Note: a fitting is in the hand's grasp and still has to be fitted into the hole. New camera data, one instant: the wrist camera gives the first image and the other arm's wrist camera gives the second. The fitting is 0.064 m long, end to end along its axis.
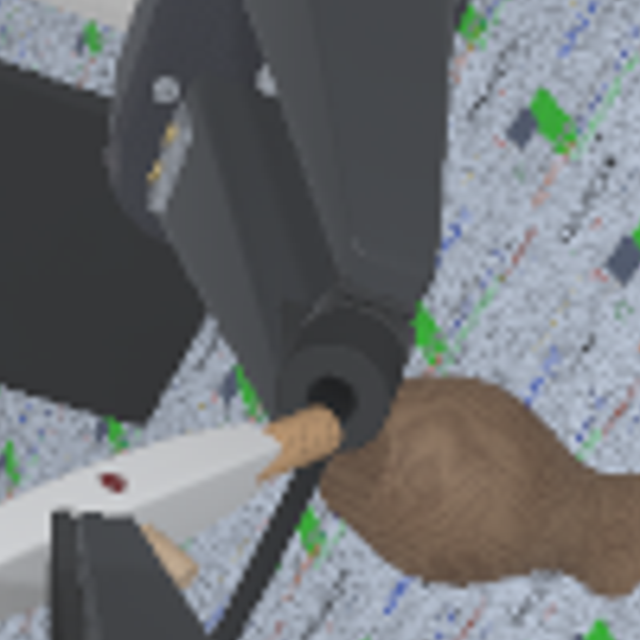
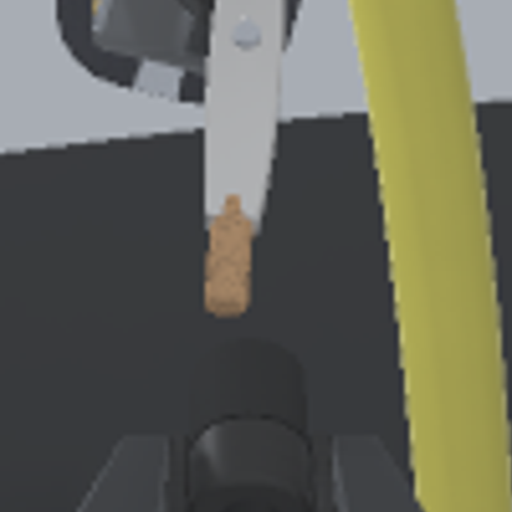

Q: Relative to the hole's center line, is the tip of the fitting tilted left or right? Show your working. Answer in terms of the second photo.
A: Tip at [225, 307]
30 mm back along its center line: [241, 115]
If it were straight, that would be at [225, 176]
The difference has a component of 16.7 px right
At about 6.94 px/mm, that's 16.7 / 6.94 = 2.4 mm
Its tail end leans asin(2.4 / 30) = 5° that way, so its tip points left
So: Left

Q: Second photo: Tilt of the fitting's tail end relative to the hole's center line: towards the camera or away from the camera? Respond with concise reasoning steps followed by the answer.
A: Tip at [225, 307]
30 mm back along its center line: [241, 115]
If it were straight, that would be at [225, 176]
The difference has a component of 72.4 px towards the camera
At about 5.68 px/mm, that's 72.4 / 5.68 = 12.7 mm
Its tail end leans asin(12.7 / 30) = 25° that way, so its tip points away from the camera
So: Towards

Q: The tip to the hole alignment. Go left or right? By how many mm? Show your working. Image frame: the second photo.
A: Tip at [225, 307], hole at [247, 379]
Gap along the axis ≈ 14.6 mm
Pushed straight in, it lands at [225, 381]
Its miss has a component of 22.6 px left
Scale that way ≈ 7.95 px/mm
Offset = 22.6 / 7.95 = 2.8 mm
So: 2.8 mm right
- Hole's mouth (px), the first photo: [331, 400]
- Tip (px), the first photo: [321, 430]
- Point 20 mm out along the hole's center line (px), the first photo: [299, 468]
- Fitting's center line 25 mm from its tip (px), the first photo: [183, 487]
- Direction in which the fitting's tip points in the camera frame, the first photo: [0.71, -0.32, 0.62]
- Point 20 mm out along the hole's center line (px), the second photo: [246, 278]
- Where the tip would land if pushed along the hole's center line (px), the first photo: [343, 382]

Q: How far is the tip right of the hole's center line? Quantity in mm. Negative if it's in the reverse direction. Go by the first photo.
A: +0.4
